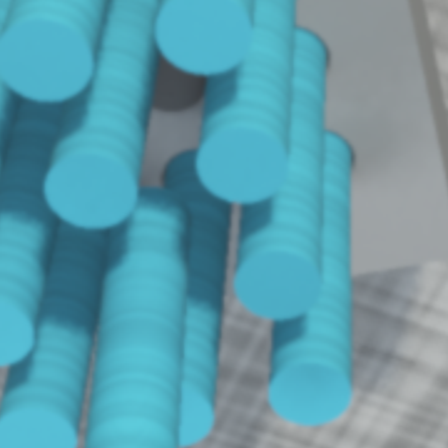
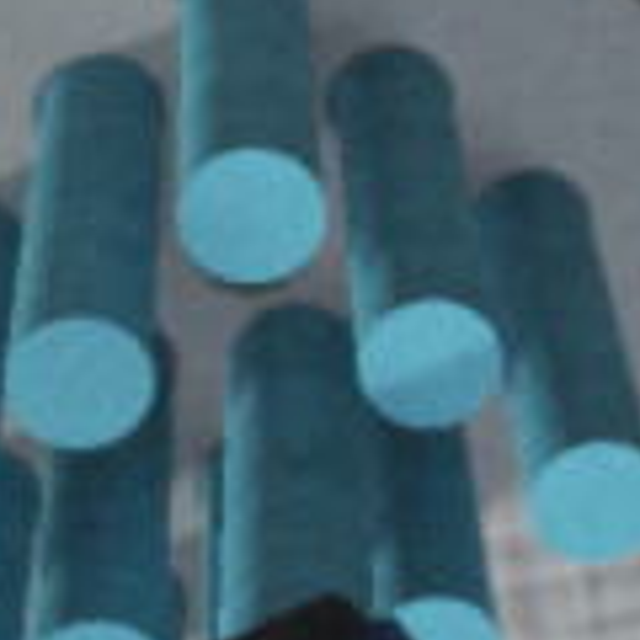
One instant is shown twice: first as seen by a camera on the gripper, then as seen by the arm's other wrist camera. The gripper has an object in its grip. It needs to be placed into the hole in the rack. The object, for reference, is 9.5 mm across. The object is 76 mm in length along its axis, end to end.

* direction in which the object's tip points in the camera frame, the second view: [-0.19, -0.33, 0.93]
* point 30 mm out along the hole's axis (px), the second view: (258, 408)
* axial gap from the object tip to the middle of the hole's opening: 0.0259 m
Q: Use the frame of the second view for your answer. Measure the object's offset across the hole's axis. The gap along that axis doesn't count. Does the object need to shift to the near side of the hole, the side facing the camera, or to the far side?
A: far
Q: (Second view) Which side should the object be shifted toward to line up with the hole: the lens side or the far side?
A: the far side
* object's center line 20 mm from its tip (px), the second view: (295, 484)
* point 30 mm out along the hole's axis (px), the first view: (147, 217)
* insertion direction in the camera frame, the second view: [-0.21, -0.36, 0.91]
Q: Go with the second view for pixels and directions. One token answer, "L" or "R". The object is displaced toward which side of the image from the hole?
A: R
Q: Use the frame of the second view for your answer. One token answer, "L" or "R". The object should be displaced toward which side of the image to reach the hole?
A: L
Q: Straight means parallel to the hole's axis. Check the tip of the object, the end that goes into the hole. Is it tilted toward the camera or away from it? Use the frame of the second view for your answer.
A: Away from it
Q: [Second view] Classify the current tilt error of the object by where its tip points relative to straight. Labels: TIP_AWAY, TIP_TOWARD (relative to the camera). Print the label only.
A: TIP_AWAY
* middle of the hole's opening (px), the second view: (253, 238)
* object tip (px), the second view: (294, 360)
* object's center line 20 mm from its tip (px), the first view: (142, 325)
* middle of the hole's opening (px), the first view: (168, 82)
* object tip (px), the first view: (151, 218)
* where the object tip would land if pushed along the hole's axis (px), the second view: (286, 218)
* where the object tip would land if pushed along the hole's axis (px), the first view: (169, 102)
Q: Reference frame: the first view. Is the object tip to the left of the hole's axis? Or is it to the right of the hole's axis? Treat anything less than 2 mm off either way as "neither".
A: neither
